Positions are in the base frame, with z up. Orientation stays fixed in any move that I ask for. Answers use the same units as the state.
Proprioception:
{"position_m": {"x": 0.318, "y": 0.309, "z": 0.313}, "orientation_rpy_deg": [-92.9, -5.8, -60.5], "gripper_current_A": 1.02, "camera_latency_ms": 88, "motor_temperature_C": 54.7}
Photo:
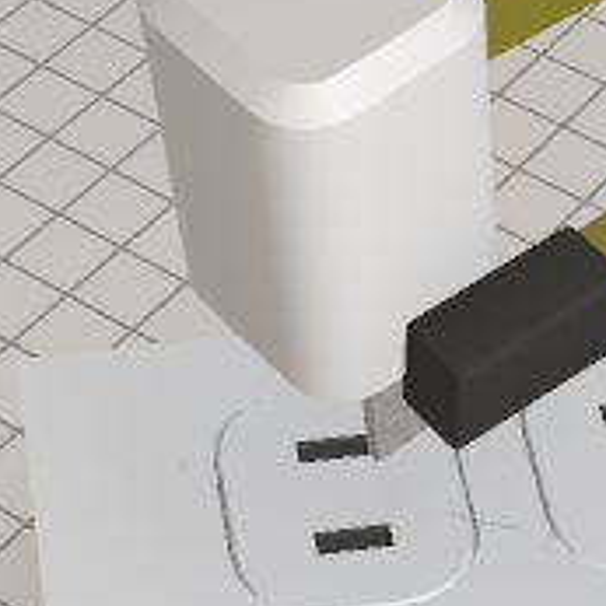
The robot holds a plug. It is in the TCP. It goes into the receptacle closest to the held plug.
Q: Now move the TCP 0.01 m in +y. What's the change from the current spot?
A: {"x": 0.000, "y": 0.010, "z": 0.000}
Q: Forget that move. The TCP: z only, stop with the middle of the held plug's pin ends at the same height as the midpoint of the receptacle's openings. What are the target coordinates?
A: {"x": 0.318, "y": 0.309, "z": 0.302}
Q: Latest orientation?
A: [-92.9, -5.8, -60.5]
